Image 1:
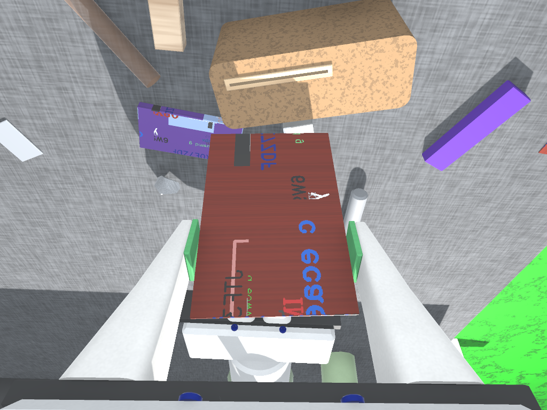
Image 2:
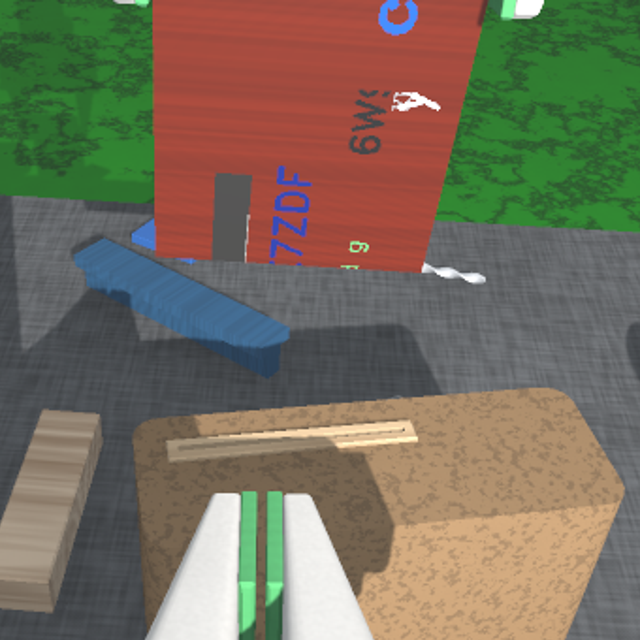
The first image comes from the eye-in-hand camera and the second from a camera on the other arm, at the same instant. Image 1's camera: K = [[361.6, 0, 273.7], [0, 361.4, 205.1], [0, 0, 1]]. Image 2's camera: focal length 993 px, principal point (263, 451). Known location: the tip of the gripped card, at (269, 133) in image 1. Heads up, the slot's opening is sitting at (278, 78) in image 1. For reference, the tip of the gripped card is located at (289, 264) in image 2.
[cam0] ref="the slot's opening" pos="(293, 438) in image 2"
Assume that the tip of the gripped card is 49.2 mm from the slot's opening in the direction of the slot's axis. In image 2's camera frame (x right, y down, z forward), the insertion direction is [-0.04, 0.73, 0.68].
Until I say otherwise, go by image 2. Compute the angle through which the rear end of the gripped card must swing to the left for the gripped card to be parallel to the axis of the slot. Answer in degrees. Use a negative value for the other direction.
2

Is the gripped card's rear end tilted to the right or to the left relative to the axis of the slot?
Right

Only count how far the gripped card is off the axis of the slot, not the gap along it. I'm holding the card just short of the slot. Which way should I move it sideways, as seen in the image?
Right.

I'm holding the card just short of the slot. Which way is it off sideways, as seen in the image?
Left.

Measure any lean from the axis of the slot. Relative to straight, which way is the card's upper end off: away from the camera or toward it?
Its upper end is off toward the camera.

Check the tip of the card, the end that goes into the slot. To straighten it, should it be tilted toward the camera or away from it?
Toward the camera

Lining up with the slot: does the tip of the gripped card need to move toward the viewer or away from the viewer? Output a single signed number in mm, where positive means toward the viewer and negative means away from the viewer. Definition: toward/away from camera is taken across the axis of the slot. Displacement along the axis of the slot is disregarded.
-2.2

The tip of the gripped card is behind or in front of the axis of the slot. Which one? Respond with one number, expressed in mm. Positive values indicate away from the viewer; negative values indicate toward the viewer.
-2.2

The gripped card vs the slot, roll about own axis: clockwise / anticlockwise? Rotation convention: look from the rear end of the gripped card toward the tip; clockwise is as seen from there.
Clockwise

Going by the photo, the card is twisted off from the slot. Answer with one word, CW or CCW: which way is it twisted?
CW
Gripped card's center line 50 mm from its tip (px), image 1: (272, 223)
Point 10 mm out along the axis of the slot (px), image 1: (278, 87)
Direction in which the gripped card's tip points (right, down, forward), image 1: [-0.03, -0.80, 0.60]
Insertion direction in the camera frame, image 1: [0.01, -0.73, 0.69]
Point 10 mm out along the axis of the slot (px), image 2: (295, 406)
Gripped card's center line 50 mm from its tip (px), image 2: (317, 22)
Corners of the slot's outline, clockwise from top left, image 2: (180, 445), (400, 426), (402, 431), (181, 450)
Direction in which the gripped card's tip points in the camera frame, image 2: [-0.07, 0.65, 0.75]
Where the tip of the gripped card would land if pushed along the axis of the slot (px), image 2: (277, 443)
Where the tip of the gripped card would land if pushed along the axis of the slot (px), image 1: (271, 81)

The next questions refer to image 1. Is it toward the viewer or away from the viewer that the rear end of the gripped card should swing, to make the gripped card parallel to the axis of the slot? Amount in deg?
Toward, 6°

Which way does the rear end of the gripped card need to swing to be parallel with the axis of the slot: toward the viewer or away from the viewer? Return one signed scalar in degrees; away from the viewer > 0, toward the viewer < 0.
-6
